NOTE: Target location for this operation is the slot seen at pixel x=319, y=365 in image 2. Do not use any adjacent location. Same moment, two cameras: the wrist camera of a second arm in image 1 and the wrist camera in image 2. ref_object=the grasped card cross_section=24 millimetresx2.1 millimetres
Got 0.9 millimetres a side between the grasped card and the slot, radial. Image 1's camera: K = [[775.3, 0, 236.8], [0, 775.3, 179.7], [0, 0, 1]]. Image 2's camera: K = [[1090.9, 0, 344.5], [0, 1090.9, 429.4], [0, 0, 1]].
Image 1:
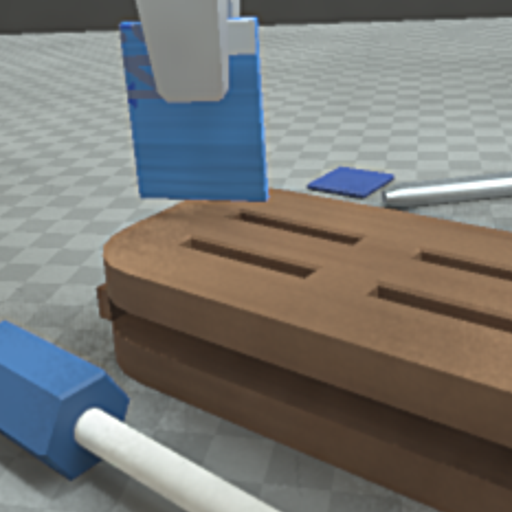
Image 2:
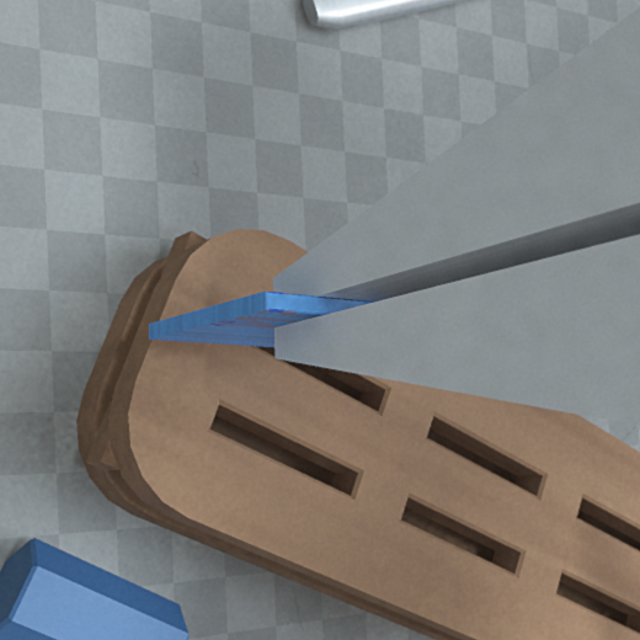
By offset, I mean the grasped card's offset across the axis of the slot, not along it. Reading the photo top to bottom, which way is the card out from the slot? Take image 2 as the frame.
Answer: Toward the top

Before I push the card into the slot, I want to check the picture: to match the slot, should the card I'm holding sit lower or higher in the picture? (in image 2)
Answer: lower

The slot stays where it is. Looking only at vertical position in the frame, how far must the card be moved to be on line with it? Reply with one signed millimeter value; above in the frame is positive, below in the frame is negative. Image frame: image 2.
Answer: -6.6 mm

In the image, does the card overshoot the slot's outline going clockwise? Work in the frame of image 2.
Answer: No.

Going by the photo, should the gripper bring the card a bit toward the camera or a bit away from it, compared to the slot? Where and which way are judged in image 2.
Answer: A bit away from the camera, 15.8 mm.

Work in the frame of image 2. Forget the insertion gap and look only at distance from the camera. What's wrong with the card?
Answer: Too close to the camera.
